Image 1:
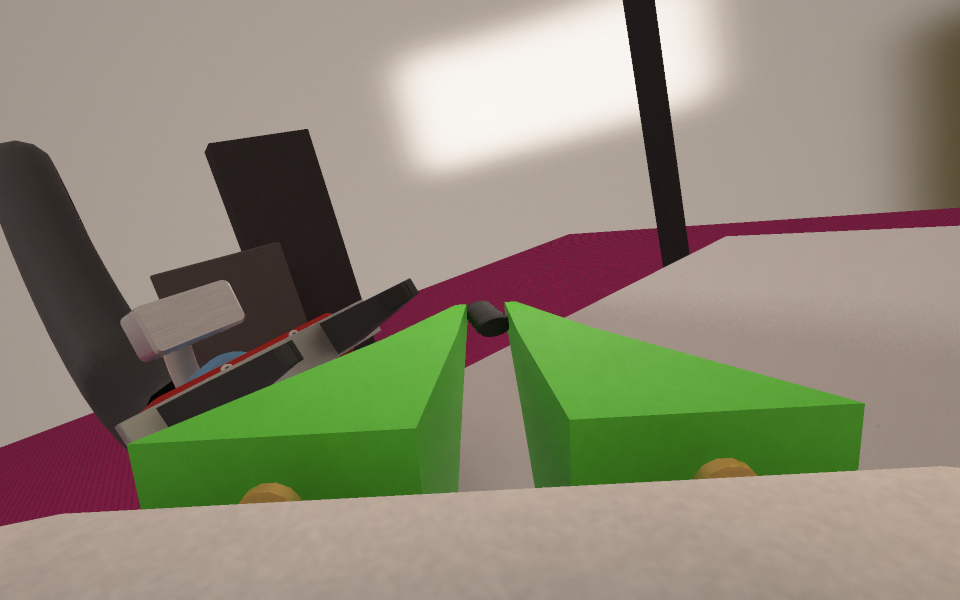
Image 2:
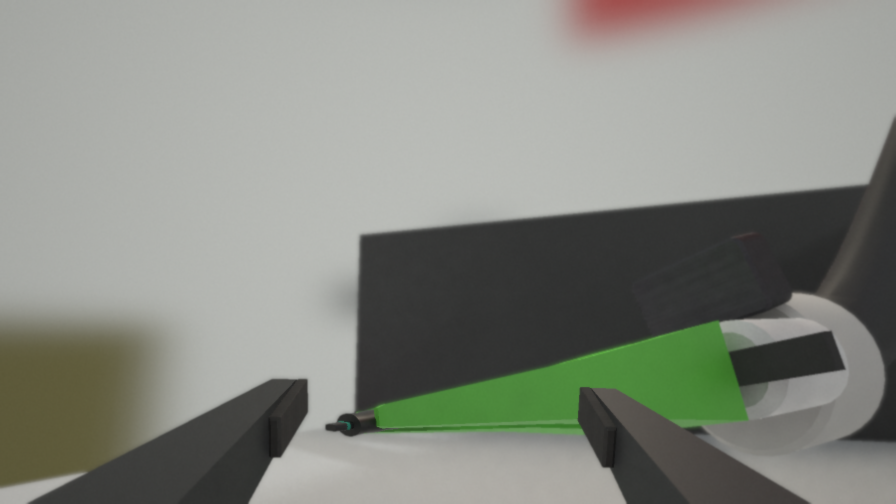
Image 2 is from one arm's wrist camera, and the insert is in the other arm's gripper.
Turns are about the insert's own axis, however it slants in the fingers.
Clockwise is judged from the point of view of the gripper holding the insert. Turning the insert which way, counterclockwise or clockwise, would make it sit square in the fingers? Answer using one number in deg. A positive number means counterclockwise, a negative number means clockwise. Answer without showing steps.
-11

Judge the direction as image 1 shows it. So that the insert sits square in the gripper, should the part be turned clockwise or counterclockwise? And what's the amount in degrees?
clockwise, 11 degrees

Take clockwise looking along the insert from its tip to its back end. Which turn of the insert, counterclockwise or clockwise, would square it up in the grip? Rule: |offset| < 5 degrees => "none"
counterclockwise
